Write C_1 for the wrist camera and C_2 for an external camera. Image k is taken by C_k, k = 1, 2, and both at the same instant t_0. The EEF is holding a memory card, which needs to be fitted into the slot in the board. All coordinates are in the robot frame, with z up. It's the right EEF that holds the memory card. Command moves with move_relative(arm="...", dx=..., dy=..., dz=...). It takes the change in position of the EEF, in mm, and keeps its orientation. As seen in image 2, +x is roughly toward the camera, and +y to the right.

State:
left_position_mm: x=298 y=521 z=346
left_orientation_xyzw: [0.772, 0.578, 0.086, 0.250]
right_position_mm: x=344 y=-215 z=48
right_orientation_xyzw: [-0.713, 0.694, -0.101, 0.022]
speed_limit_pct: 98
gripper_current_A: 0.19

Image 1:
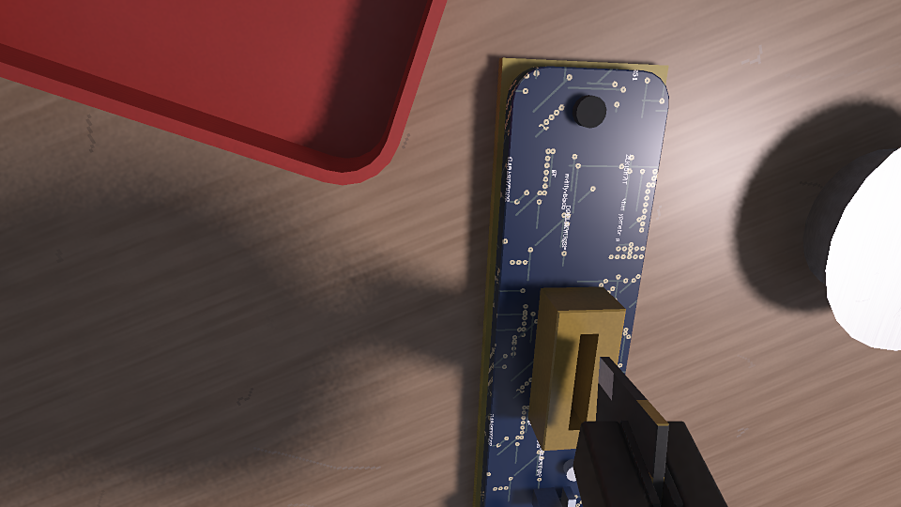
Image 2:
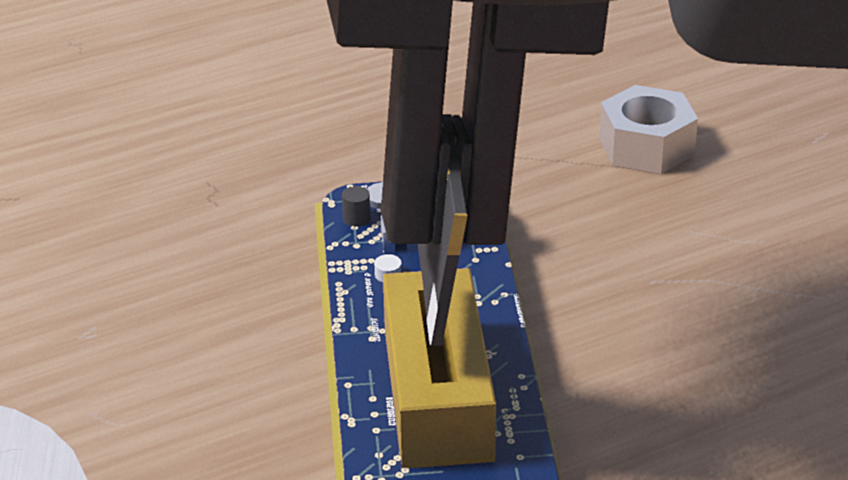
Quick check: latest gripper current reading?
0.19 A
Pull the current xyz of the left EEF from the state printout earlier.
x=298 y=521 z=346
